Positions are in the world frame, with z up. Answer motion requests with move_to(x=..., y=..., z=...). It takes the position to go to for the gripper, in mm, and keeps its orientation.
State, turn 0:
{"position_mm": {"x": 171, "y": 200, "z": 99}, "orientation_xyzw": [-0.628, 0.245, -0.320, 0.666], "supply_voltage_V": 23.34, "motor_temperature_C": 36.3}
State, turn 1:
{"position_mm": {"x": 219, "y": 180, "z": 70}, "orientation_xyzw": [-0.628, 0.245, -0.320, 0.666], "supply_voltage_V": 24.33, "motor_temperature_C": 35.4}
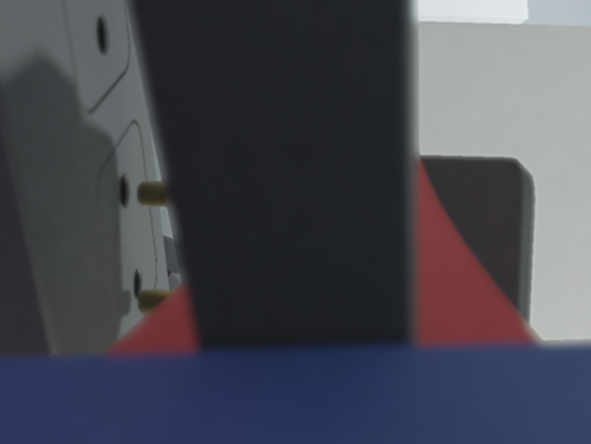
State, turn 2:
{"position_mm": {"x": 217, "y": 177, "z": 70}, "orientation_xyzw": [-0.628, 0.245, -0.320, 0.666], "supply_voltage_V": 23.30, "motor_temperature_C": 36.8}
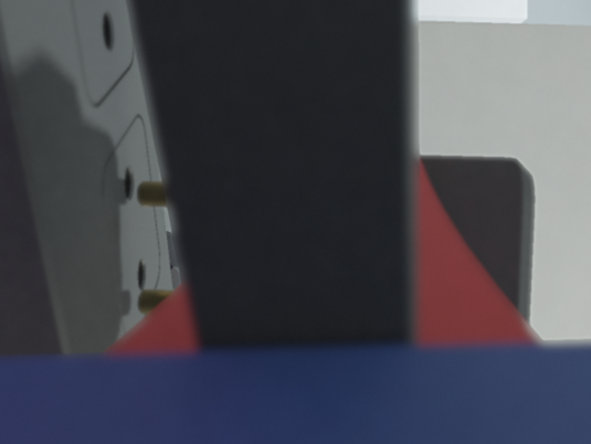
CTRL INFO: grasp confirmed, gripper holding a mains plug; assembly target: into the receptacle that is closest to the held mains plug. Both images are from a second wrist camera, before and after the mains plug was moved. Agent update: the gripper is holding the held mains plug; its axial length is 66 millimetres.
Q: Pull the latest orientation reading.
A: [-0.628, 0.245, -0.320, 0.666]

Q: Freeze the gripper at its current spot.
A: move_to(x=217, y=177, z=70)

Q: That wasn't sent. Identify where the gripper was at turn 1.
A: {"x": 219, "y": 180, "z": 70}
